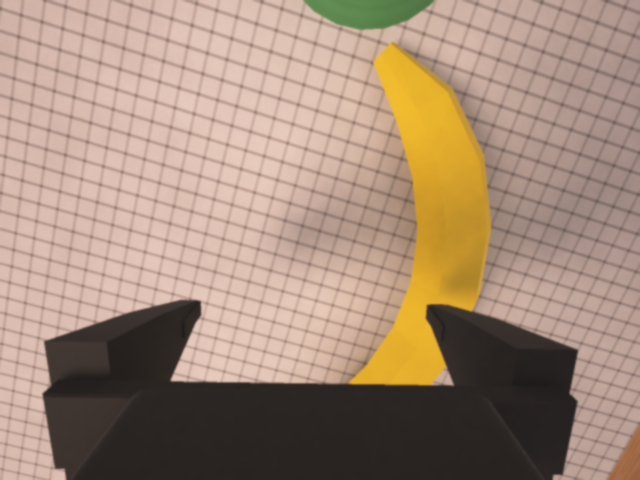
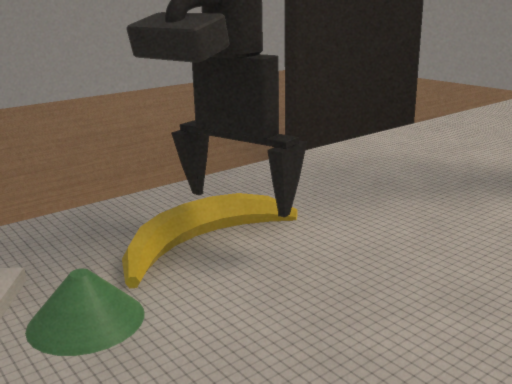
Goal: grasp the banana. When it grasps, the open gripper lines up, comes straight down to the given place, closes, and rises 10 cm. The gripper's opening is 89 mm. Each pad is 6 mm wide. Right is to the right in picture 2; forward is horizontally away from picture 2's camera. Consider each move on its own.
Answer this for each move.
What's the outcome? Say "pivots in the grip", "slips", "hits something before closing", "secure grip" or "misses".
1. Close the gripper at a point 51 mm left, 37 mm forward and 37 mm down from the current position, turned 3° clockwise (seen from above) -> secure grip
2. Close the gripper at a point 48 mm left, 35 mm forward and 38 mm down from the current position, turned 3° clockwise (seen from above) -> secure grip
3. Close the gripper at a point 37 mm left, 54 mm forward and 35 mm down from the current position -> secure grip
